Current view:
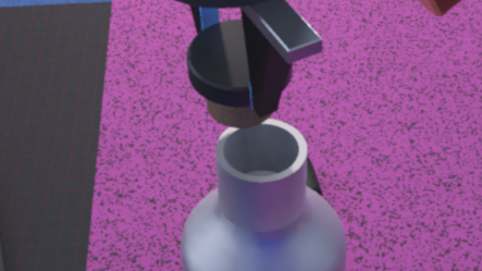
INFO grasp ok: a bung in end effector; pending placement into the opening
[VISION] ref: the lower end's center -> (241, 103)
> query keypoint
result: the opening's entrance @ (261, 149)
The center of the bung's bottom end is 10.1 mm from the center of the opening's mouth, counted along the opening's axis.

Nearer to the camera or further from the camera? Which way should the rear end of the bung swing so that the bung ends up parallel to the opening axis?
further

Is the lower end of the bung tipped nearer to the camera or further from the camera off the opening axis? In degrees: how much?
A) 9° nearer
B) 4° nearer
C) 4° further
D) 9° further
C

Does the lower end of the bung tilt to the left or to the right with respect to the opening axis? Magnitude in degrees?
0°

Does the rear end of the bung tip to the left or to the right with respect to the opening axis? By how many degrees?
0°

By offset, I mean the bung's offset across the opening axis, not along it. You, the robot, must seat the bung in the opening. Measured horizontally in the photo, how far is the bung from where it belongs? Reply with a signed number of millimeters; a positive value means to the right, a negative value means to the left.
-7 mm

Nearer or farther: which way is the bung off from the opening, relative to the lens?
Farther

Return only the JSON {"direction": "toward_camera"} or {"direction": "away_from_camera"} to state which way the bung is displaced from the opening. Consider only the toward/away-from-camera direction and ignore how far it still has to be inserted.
{"direction": "away_from_camera"}

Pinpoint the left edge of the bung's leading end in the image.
(206, 104)

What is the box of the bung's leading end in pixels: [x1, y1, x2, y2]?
[207, 79, 275, 128]

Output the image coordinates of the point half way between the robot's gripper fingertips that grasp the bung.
(235, 73)

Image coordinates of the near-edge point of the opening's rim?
(262, 176)

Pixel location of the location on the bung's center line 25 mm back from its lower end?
(239, 57)

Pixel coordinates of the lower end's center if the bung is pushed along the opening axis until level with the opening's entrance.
(241, 121)

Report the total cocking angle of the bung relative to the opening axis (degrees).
4°
